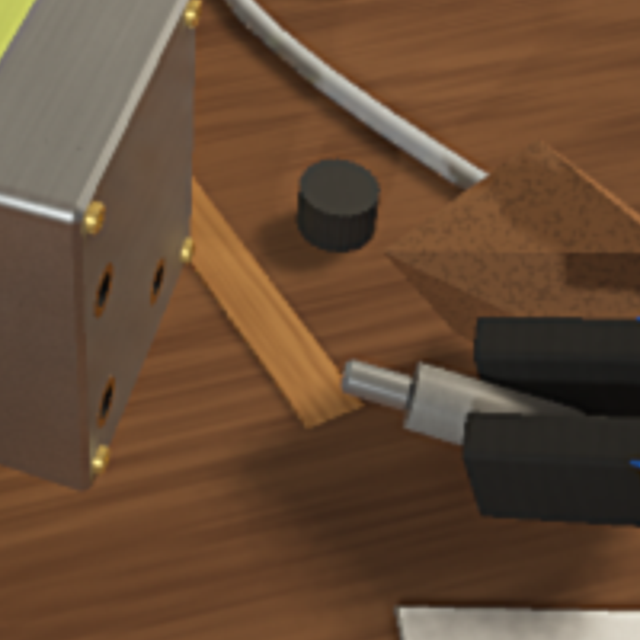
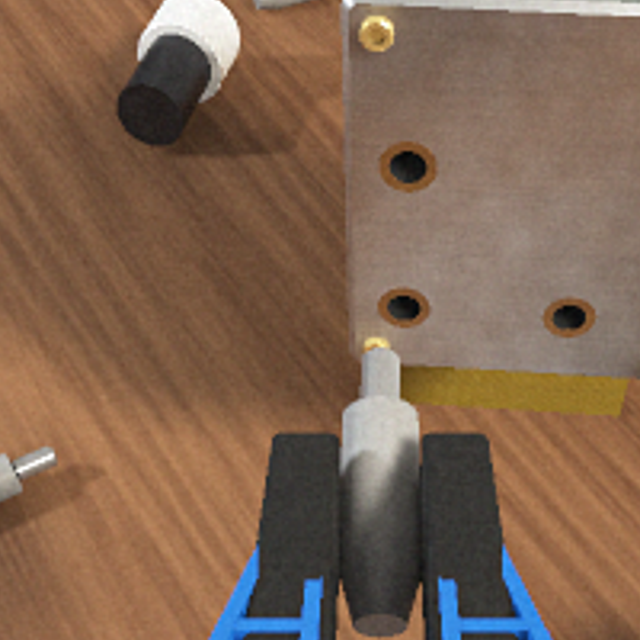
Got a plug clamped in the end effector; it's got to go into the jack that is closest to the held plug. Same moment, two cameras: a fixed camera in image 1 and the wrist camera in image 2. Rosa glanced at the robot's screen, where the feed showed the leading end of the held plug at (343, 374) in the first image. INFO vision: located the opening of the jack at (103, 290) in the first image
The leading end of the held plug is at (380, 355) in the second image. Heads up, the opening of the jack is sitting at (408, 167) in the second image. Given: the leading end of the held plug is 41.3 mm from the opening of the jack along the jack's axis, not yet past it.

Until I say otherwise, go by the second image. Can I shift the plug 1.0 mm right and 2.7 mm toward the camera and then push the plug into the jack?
Not yet. Swing the plug's tail end 5° left and 7° toward the camera, pivoting on its tip. Then make that move, and slide it straight in.
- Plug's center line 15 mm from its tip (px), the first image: (437, 402)
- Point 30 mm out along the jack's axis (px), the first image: (277, 339)
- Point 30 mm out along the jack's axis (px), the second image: (394, 289)
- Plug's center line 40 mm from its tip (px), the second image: (380, 609)
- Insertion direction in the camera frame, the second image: [0.08, -0.78, 0.62]
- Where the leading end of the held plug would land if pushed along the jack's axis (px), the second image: (400, 180)
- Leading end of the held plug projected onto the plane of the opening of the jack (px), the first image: (101, 305)
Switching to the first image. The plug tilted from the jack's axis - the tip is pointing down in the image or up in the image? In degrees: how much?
Up, 1°
